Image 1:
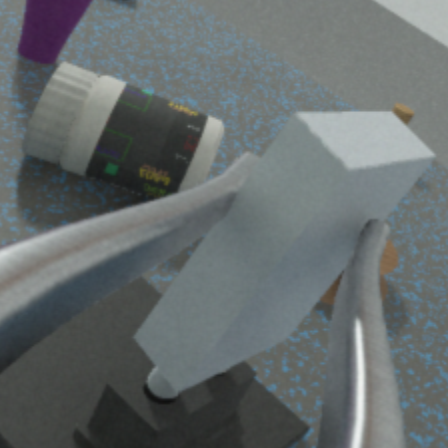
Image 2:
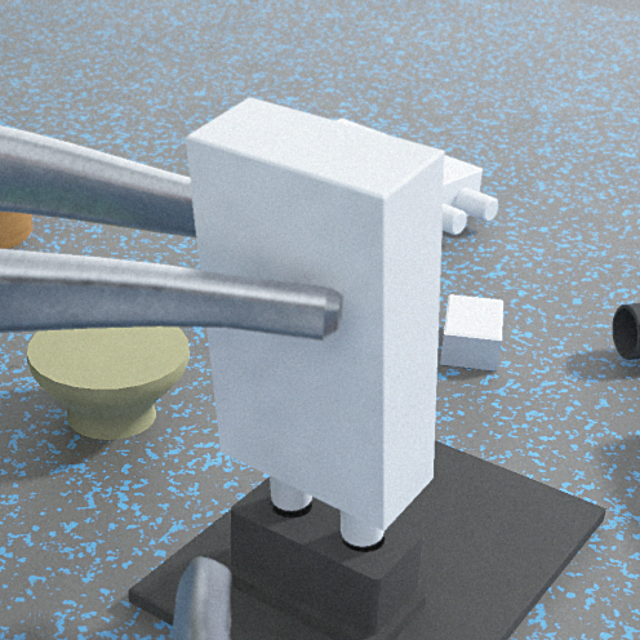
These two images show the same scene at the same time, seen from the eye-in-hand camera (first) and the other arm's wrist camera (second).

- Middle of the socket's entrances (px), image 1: [187, 377]
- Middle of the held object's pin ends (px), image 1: [190, 372]
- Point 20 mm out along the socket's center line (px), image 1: [219, 317]
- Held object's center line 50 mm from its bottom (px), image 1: [295, 236]
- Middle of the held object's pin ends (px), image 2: [326, 515]
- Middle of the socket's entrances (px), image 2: [326, 521]
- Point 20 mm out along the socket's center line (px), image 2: [331, 437]
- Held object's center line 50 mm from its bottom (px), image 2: [318, 308]
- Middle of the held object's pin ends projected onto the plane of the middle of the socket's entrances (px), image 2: [326, 521]
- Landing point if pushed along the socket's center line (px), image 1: [187, 377]
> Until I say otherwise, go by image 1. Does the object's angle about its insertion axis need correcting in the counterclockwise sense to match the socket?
Yes.
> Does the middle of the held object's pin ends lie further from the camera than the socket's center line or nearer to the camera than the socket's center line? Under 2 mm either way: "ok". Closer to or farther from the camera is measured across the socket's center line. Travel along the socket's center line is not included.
ok
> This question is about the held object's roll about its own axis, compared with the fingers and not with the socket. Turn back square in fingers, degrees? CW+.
-25°
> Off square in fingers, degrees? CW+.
+25°
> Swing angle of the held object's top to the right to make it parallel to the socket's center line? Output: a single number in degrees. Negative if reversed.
-8
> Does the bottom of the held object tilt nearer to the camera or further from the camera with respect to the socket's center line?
Further
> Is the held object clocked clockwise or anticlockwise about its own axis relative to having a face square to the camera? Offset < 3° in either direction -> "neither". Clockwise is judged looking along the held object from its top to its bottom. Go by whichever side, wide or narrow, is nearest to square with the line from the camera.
Clockwise
